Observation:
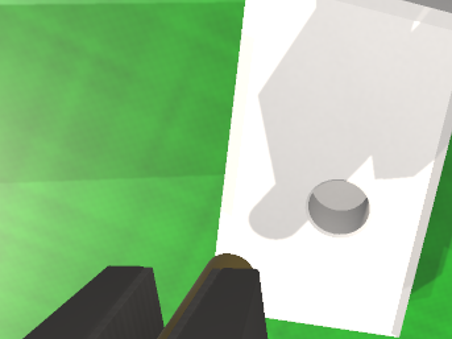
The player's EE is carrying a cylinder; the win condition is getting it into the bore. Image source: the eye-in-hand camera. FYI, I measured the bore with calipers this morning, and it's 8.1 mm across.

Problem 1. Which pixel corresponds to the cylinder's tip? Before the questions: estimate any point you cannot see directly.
(232, 272)
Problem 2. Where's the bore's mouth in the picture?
(339, 209)
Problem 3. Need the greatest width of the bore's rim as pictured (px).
62
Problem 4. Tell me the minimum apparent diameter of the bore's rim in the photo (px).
53
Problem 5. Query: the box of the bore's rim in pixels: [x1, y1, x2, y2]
[308, 181, 369, 235]
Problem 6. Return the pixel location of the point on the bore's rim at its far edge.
(334, 235)
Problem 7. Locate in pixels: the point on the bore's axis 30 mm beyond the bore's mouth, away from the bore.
(332, 337)
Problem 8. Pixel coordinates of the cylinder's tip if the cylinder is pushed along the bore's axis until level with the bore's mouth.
(238, 248)
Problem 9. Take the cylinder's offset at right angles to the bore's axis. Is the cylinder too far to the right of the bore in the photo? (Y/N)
N
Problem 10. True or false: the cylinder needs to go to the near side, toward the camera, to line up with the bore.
True
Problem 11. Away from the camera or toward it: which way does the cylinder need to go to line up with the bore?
toward
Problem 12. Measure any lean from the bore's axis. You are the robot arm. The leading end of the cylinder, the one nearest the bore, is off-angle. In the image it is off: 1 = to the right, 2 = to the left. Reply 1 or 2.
1
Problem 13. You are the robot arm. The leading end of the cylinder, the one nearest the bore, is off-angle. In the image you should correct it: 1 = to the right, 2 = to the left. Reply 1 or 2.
2
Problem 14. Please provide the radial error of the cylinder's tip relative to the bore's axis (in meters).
0.0148
